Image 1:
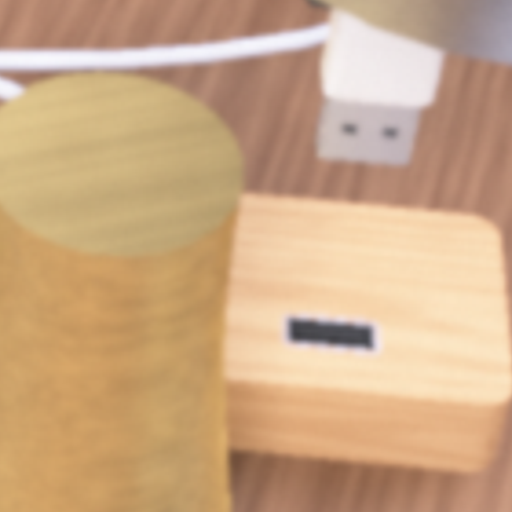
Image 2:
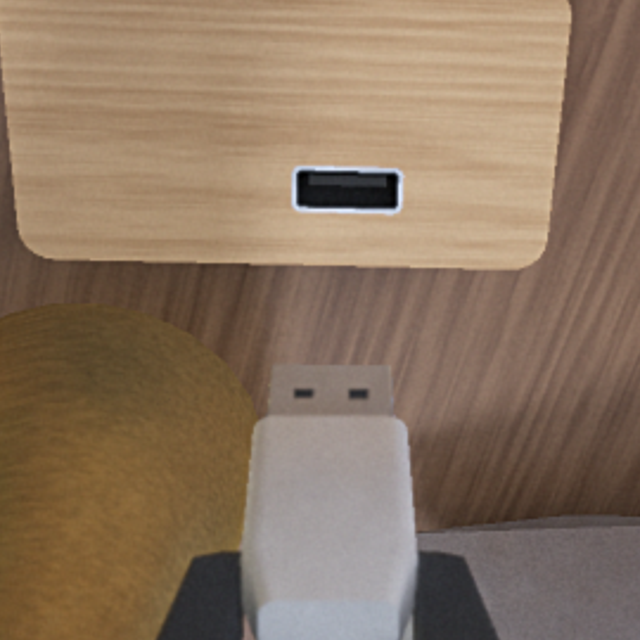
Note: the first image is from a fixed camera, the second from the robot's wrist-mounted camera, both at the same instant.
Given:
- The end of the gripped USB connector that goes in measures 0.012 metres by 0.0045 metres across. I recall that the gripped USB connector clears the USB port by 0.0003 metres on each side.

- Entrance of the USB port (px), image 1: (331, 333)
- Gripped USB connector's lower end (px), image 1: (362, 151)
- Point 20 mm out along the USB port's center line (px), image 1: (352, 234)
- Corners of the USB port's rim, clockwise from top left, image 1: (286, 316), (374, 324), (375, 351), (286, 342)
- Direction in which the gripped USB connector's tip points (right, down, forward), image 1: [-0.07, 0.74, 0.67]
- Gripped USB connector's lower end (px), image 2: (331, 382)
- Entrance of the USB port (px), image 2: (347, 189)
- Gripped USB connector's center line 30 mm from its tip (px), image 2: (329, 575)
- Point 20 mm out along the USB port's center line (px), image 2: (348, 264)
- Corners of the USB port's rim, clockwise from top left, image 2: (296, 169), (399, 172), (397, 210), (296, 207)
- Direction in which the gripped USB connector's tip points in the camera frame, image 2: [-0.06, -0.48, 0.87]
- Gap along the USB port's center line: 0.0390 m
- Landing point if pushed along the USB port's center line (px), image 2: (332, 215)
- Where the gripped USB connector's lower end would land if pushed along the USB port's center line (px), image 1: (319, 351)
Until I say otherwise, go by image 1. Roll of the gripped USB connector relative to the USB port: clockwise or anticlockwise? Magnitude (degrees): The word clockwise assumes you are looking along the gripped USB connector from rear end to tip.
Anticlockwise, 1 degree
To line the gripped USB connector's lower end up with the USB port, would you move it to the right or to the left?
Right
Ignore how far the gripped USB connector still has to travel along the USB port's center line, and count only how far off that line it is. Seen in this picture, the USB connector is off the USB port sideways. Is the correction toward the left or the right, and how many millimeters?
Toward the right, 1.1 mm
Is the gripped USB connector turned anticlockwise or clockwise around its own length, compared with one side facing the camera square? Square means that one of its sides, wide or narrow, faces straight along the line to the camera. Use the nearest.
Anticlockwise
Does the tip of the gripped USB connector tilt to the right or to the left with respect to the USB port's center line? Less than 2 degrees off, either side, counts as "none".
none
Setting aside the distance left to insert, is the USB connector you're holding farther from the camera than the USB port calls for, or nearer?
Nearer
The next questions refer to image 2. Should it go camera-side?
Yes.
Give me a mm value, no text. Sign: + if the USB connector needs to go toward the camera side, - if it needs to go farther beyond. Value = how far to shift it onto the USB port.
3.6
